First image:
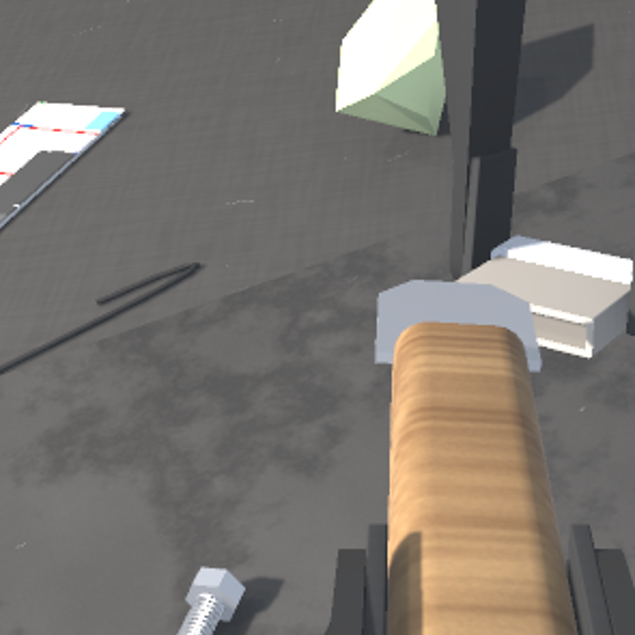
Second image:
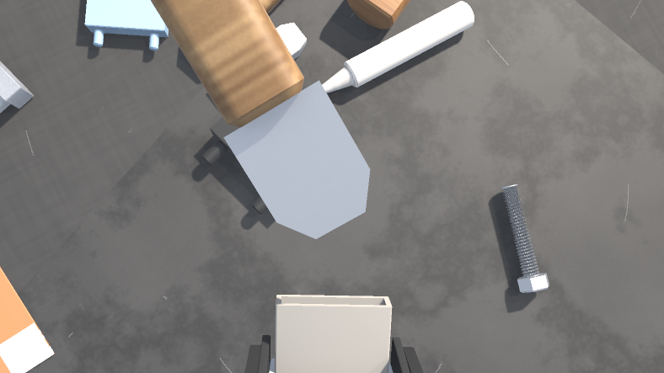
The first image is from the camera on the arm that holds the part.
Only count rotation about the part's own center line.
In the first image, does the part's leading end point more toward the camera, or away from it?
away

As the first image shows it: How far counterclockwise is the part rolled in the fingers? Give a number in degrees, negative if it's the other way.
-3.2

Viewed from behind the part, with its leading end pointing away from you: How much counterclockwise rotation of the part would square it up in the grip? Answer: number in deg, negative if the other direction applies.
+3.2
